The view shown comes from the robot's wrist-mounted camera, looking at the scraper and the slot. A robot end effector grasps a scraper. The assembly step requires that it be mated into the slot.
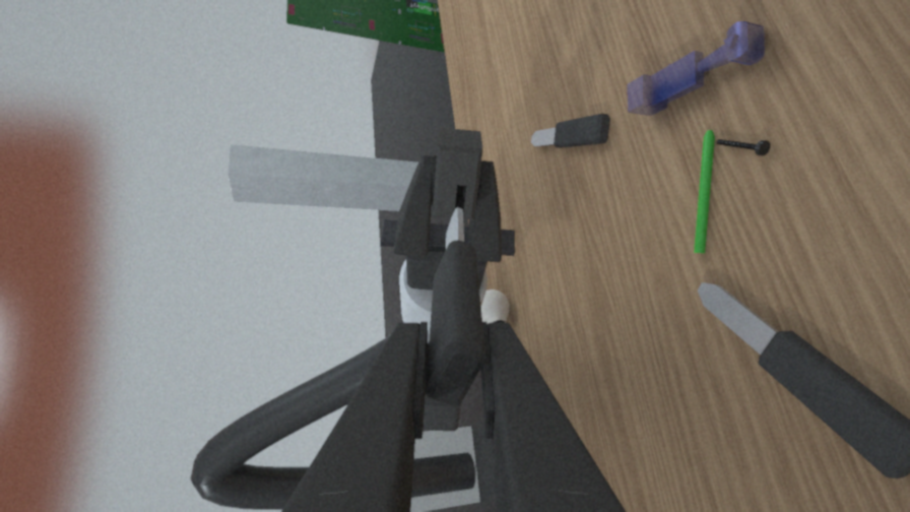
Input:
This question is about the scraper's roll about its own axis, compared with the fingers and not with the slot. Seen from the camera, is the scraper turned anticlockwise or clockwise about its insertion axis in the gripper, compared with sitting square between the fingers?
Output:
Clockwise
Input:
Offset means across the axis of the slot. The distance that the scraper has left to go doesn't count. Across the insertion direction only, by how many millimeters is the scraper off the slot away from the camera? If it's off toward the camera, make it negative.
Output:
-4.6 mm
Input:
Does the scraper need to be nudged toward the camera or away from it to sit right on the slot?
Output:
Away from it
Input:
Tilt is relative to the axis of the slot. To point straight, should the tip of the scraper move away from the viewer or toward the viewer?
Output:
toward
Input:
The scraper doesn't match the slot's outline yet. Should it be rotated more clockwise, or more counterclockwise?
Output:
It should be rotated more counterclockwise.
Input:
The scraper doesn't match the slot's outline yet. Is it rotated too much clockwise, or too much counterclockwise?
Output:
It's rotated too much clockwise.
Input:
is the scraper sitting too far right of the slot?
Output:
no
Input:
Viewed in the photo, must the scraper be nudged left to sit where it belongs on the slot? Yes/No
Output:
No
